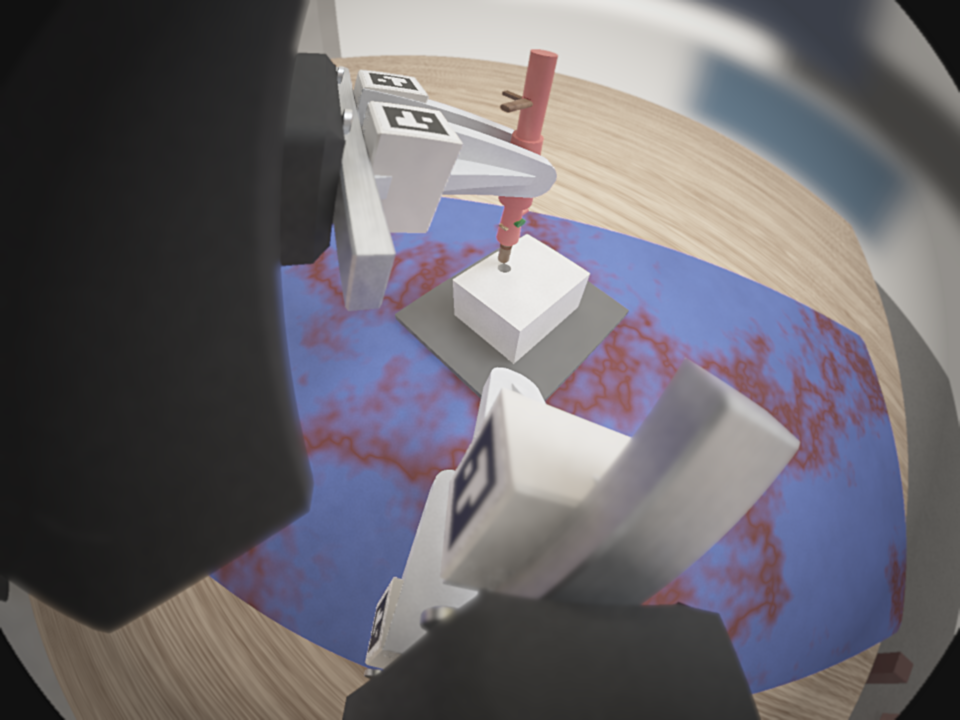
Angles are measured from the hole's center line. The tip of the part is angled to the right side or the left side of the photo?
It is angled to the left side.

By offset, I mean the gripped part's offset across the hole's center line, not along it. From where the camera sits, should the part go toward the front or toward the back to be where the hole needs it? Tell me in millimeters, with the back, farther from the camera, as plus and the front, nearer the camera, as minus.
-2.9 mm

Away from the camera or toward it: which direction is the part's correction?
Toward the camera.

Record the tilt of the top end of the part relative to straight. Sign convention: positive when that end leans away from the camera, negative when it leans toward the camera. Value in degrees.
-7.9°

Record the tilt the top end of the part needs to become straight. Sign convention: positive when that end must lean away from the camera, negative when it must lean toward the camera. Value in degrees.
7.9°

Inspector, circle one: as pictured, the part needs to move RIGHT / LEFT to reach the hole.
Right
